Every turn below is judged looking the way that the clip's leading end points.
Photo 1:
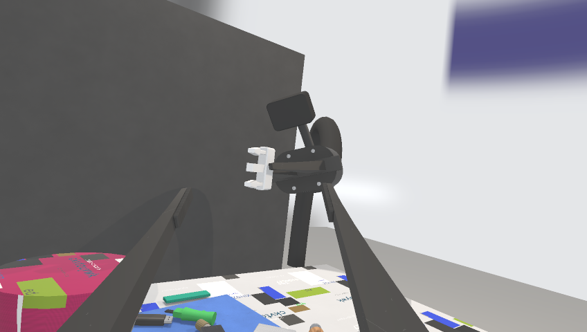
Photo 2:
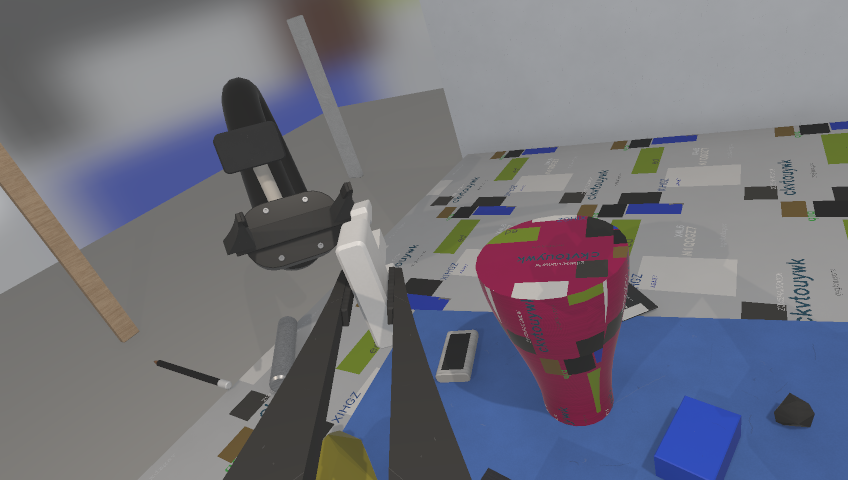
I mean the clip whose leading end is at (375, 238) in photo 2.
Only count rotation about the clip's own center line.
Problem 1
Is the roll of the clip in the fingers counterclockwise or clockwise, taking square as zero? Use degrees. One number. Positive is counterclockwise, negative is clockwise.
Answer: 16
